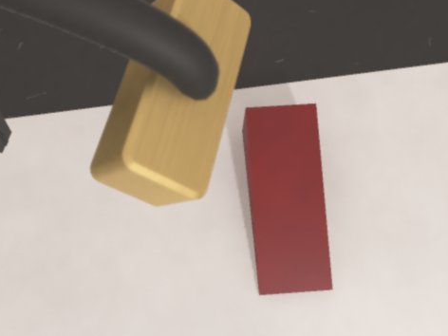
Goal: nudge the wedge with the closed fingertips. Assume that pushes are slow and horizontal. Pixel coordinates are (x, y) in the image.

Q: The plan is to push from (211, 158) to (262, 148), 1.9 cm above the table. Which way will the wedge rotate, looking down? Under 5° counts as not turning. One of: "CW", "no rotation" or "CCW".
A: CW
